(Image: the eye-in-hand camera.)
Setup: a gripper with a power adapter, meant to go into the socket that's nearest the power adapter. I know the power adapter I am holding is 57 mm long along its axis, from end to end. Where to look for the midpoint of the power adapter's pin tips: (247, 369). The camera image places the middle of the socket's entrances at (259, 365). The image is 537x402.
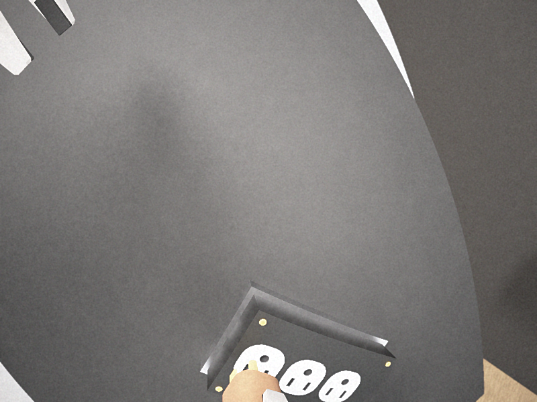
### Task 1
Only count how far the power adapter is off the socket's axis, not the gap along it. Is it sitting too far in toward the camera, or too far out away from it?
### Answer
Too far in toward the camera

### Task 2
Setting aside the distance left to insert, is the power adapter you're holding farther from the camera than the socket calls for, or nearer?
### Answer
Nearer
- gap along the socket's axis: 9.4 mm
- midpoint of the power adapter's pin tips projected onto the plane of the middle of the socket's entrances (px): (245, 360)
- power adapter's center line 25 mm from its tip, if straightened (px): (253, 399)

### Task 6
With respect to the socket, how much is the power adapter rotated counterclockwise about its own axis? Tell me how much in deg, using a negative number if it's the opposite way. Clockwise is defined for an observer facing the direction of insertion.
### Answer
+1.0

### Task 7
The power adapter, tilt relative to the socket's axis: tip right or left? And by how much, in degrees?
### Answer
right, 1.8°

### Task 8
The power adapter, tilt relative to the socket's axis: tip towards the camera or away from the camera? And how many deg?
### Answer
away, 1.5°

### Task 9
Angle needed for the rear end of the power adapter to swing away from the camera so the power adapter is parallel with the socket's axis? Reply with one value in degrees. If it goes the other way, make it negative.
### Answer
+1.5
